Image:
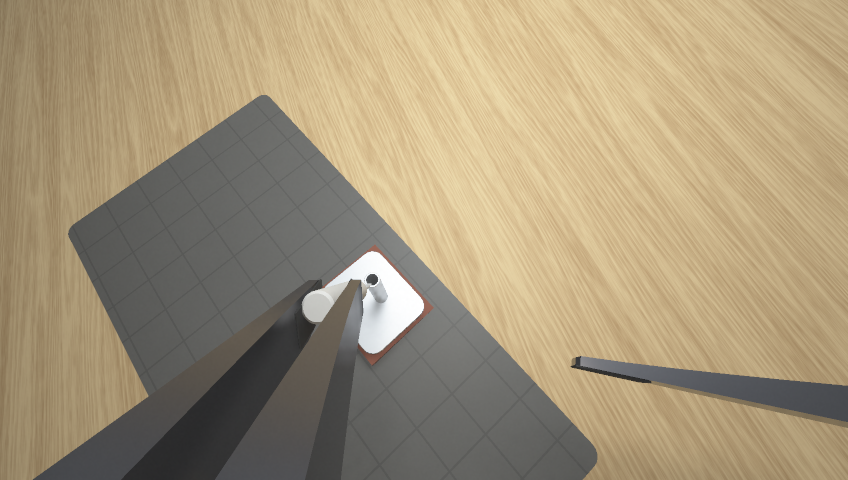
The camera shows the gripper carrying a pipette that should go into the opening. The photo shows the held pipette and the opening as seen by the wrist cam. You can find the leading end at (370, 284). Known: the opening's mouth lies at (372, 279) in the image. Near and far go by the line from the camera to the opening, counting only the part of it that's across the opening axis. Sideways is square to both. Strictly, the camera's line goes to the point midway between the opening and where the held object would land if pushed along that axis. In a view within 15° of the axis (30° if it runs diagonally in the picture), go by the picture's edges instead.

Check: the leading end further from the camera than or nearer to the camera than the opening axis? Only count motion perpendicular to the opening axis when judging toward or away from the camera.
Nearer

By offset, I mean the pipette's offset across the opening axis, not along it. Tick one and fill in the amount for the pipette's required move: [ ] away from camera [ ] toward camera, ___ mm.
Away from camera, 6 mm

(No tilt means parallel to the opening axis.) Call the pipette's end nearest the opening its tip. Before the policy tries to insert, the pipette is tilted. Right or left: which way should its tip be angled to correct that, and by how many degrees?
Left, 12 degrees

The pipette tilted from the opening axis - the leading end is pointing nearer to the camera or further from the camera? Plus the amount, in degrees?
17° further

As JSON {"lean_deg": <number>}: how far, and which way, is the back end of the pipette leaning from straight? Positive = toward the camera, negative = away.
{"lean_deg": 17}
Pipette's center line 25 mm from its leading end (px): (361, 288)
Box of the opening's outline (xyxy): [366, 273, 378, 285]
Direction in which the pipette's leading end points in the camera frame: [0.03, 0.05, 1.00]
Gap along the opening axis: 10 mm
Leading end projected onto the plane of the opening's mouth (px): (372, 288)
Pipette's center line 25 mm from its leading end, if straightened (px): (363, 272)
